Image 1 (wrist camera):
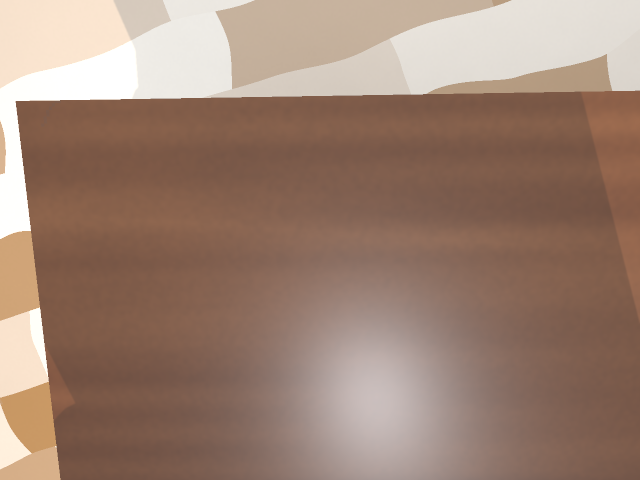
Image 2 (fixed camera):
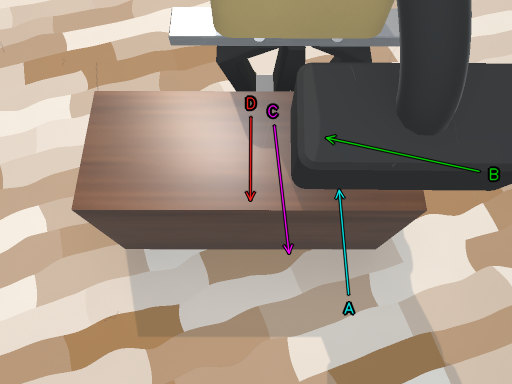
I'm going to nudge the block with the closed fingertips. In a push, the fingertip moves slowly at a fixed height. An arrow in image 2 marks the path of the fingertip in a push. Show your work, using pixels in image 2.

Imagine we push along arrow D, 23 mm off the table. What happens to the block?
Center of mass: [250, 178]
Path: [250, 117] to [250, 200]
The line of the push goes through the center of mass.
That leaves almost no lever to turn it.
Answer: It slides along with almost no turn.
